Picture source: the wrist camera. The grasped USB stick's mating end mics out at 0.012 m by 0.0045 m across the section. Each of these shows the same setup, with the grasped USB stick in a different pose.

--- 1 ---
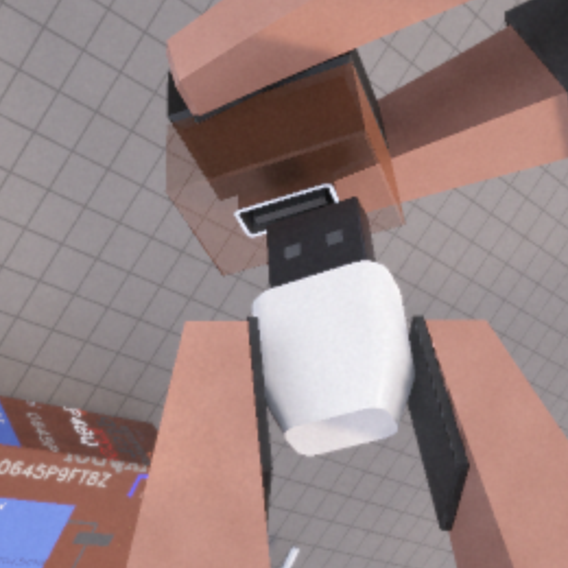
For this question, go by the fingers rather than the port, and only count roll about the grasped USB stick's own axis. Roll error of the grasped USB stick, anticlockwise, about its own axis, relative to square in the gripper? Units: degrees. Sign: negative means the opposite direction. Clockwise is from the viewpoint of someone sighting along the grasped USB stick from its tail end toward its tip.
27.6
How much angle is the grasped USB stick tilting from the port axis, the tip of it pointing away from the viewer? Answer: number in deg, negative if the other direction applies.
2.1
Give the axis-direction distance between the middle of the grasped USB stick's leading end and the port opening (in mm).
4.1

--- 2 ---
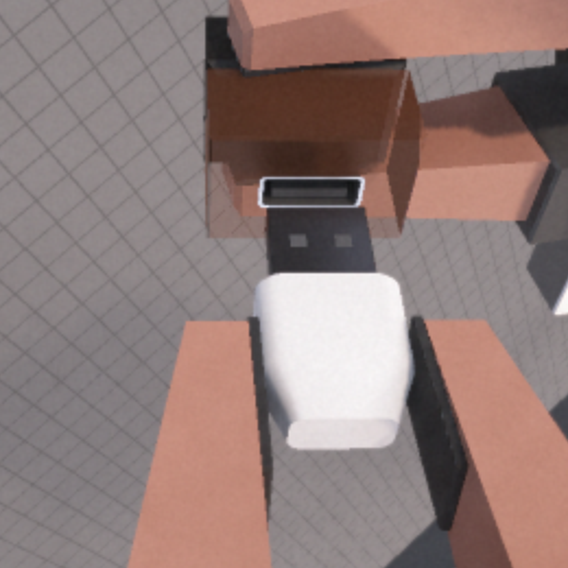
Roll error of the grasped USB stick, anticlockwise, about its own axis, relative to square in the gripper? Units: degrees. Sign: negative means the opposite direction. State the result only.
0.0
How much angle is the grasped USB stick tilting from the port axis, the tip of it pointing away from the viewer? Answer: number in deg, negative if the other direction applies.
0.0
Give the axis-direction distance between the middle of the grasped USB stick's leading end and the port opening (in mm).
4.3

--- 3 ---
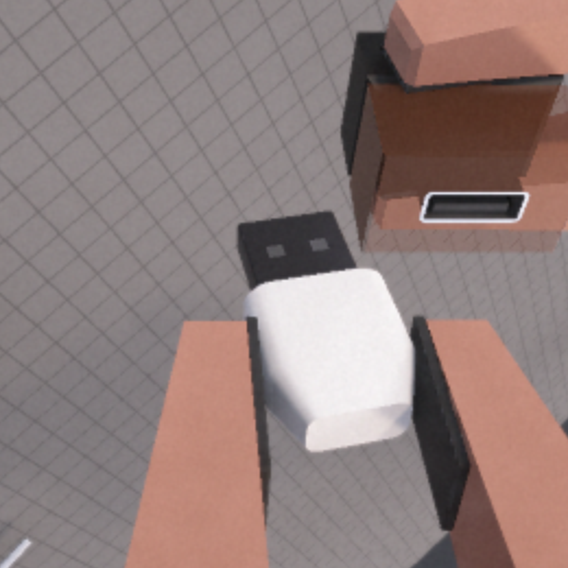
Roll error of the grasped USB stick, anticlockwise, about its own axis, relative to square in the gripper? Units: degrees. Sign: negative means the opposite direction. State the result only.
1.4
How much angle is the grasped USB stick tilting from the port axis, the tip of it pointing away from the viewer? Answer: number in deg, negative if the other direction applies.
1.9
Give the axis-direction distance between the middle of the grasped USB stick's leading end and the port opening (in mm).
3.3

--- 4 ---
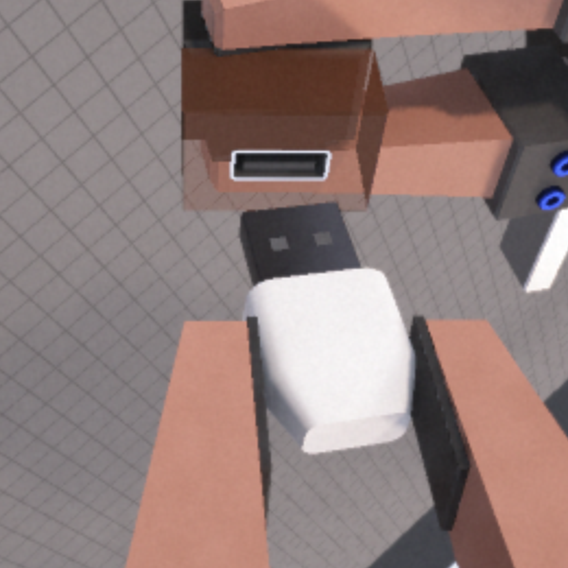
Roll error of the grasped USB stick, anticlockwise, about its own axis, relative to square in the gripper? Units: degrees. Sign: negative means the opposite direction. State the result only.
-1.5
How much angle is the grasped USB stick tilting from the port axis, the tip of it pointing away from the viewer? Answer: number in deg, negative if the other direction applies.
-2.1
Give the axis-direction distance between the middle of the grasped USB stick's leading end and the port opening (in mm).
11.5

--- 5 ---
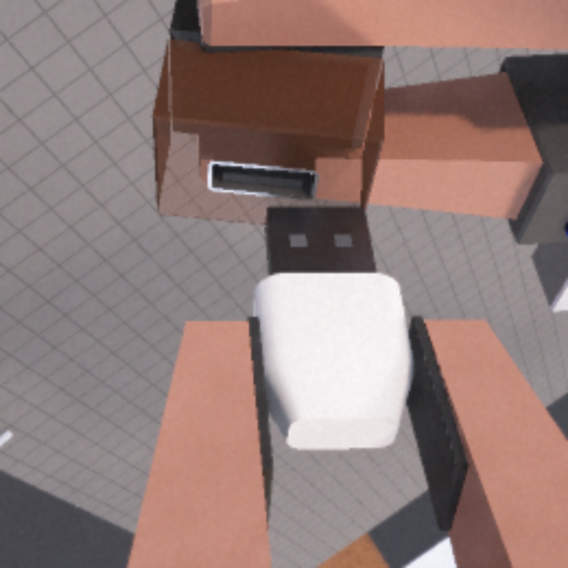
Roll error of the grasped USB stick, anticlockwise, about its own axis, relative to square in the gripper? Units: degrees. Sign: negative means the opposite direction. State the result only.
0.0
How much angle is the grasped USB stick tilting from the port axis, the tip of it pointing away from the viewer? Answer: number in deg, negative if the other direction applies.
5.5
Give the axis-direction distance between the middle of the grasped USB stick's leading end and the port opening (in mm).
1.1
